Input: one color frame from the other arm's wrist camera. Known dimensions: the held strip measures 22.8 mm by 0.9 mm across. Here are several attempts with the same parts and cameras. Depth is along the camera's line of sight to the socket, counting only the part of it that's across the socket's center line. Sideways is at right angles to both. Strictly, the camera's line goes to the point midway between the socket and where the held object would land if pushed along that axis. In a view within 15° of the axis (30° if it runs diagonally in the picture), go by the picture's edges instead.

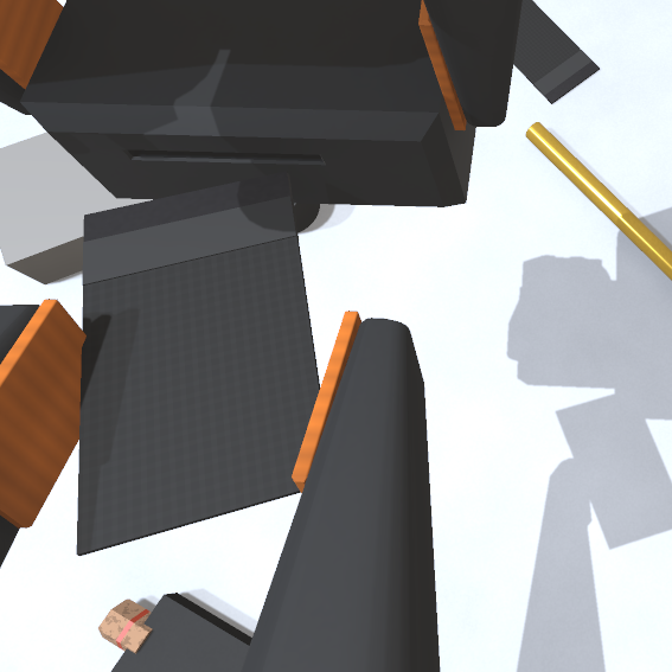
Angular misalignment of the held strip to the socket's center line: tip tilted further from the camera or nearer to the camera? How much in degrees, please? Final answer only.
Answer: 15° further

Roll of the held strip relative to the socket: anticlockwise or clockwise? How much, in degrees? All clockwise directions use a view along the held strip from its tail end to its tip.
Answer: 2° clockwise

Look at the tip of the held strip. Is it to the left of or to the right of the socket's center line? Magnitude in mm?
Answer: 2.3 mm left

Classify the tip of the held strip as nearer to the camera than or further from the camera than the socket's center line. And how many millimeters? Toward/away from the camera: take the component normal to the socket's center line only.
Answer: 2.2 mm further
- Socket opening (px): (224, 157)
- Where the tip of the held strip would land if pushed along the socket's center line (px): (200, 159)

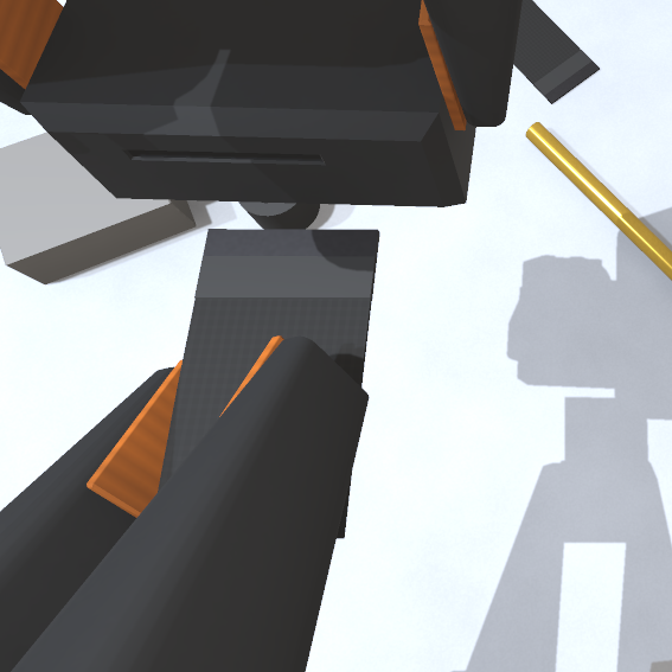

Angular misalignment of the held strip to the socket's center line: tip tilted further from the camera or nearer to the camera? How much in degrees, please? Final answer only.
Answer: 3° nearer

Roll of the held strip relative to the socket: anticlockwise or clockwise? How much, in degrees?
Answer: 0°

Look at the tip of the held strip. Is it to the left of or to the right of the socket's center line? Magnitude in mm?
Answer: 9.8 mm right

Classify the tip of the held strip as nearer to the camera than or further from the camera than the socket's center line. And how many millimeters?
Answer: 9.2 mm further
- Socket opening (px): (224, 157)
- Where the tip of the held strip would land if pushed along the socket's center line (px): (297, 218)
